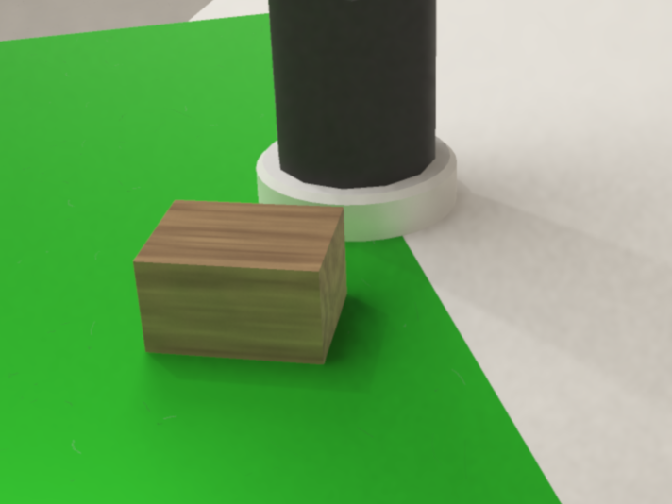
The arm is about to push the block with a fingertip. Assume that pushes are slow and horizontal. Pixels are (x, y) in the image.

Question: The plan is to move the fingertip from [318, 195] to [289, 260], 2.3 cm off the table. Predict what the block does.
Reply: It slides, and turns clockwise by about 30° (seen from above).
